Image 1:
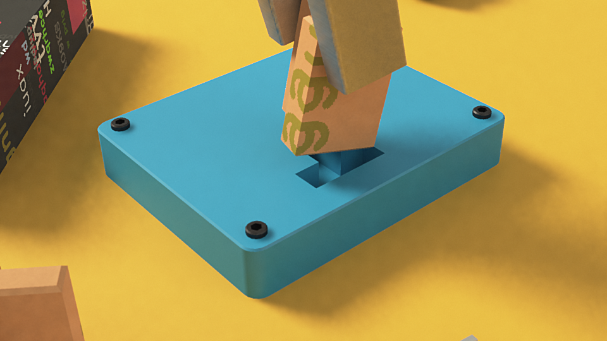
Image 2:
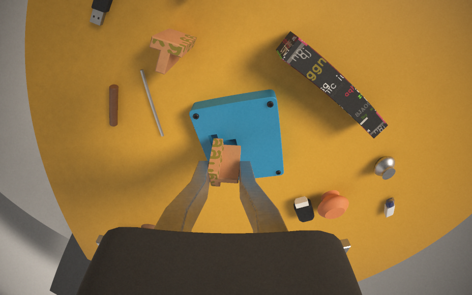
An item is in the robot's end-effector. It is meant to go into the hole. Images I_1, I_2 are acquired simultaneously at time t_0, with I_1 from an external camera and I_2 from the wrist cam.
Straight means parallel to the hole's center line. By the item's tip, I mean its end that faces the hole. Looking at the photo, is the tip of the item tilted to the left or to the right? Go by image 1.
To the left.
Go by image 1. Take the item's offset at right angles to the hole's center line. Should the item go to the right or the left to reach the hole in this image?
The right
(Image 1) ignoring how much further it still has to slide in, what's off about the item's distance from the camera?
it's too far
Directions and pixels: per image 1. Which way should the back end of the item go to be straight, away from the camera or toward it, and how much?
Toward the camera, 4 degrees.
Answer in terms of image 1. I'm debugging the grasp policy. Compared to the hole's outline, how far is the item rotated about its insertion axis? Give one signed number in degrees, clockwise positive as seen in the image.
12°
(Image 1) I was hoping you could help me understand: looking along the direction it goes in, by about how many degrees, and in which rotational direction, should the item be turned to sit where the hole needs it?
12° counterclockwise
